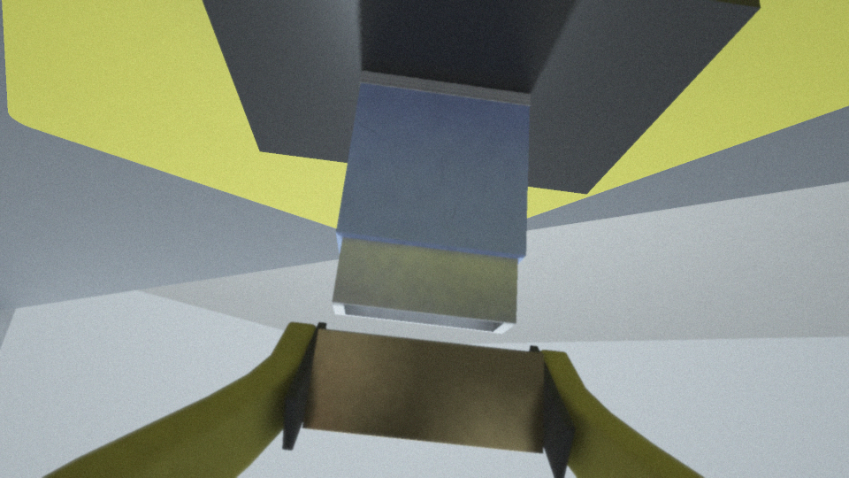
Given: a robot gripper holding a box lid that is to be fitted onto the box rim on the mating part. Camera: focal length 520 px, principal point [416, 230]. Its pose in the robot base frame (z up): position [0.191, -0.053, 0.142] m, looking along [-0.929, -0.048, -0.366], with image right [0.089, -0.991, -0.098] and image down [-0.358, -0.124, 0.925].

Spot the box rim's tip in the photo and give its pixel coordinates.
[422, 318]
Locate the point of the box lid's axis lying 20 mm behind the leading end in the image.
[420, 434]
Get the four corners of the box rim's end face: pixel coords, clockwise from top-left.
[331, 301], [516, 323], [502, 333], [335, 314]
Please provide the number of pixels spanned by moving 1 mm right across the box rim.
3.8
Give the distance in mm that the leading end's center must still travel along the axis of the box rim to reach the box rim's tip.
9 mm
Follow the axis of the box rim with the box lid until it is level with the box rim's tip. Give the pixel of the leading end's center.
[431, 313]
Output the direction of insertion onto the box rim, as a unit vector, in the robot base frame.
[0.00, 0.00, -1.00]
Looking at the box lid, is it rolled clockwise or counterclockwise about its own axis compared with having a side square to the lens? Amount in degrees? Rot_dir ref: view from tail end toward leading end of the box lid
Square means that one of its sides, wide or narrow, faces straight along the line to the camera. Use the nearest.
Clockwise, 4°
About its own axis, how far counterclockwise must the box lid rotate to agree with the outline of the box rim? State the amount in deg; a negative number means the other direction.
-2
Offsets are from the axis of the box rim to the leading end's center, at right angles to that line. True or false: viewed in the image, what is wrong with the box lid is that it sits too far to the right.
True
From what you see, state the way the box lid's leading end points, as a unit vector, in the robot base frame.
[-0.01, 0.00, -1.00]
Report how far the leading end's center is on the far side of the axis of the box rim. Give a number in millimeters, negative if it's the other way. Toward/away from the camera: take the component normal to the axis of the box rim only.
-8
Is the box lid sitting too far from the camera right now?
No
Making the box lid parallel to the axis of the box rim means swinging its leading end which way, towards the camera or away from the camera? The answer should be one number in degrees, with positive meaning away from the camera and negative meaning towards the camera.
-1
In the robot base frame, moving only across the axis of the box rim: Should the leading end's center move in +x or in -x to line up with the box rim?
-x
